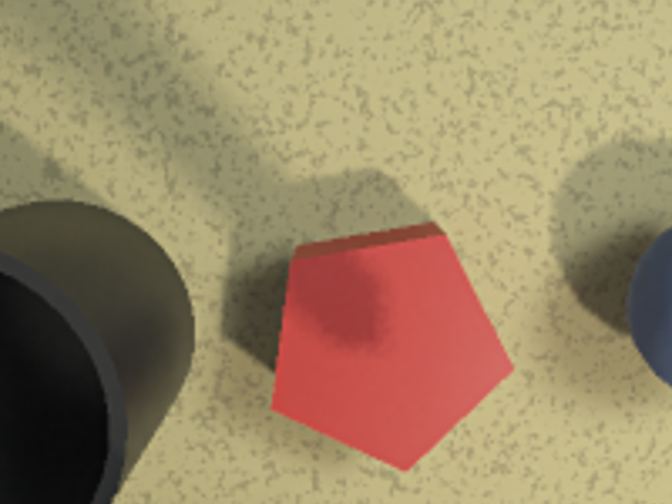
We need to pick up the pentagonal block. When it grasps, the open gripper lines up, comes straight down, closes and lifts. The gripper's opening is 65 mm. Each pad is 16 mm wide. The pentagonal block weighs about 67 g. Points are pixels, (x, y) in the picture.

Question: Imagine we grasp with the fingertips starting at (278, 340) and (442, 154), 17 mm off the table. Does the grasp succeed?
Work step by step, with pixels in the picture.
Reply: Way in: a finger hits the pentagonal block at (278, 354).
Answer: No.
